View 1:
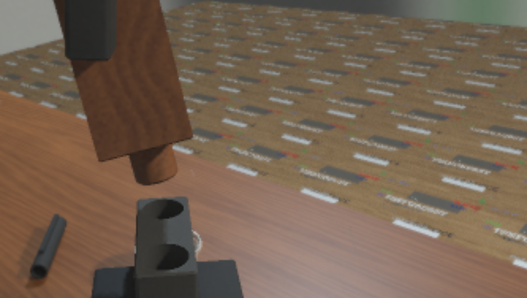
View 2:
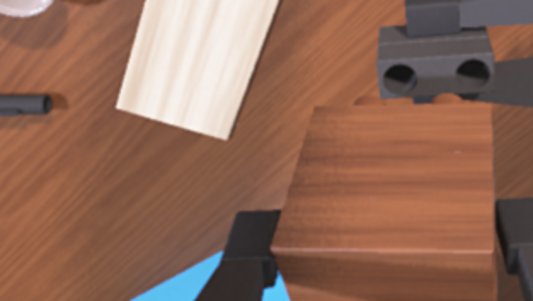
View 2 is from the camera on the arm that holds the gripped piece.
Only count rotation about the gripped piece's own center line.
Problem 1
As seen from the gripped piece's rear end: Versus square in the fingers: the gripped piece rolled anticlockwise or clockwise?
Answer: Anticlockwise

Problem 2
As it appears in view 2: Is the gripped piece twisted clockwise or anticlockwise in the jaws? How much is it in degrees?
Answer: 6° anticlockwise

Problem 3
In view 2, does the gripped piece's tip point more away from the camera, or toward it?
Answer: Away
